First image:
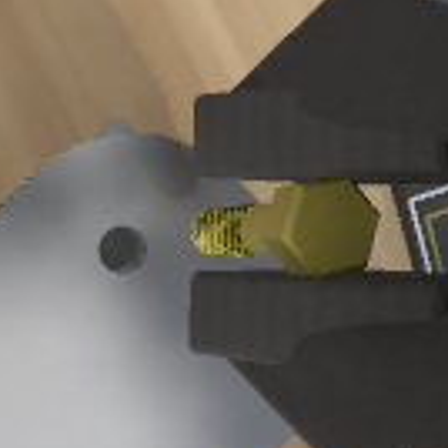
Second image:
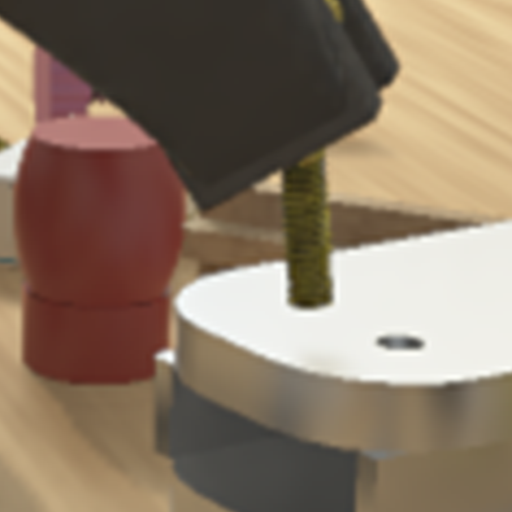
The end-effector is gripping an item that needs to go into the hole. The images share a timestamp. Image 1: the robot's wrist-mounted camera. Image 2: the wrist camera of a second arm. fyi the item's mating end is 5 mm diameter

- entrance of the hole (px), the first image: [122, 249]
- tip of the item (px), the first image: [212, 231]
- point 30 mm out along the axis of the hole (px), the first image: [172, 268]
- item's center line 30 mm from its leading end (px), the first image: [328, 226]
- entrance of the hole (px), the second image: [400, 342]
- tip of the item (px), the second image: [310, 303]
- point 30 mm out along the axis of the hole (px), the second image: [416, 52]
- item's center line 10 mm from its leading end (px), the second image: [305, 208]
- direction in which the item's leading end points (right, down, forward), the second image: [0.09, 0.94, 0.33]
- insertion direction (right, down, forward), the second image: [-0.01, 0.95, 0.31]
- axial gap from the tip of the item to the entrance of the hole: 4.1 mm
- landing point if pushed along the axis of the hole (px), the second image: [309, 341]
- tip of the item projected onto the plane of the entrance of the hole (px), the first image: [204, 230]

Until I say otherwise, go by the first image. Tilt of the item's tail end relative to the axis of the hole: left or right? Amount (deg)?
right, 5 degrees

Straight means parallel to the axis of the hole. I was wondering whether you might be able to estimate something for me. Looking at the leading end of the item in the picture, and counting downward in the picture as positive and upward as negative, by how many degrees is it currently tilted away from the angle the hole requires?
+3°

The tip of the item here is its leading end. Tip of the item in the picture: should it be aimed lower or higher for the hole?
higher

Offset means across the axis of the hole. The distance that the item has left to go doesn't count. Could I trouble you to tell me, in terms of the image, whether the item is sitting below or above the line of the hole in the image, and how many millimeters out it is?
Above, 2.1 mm

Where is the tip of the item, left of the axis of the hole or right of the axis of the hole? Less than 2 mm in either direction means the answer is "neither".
right

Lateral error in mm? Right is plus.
9.1 mm

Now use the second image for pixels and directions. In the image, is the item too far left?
Yes
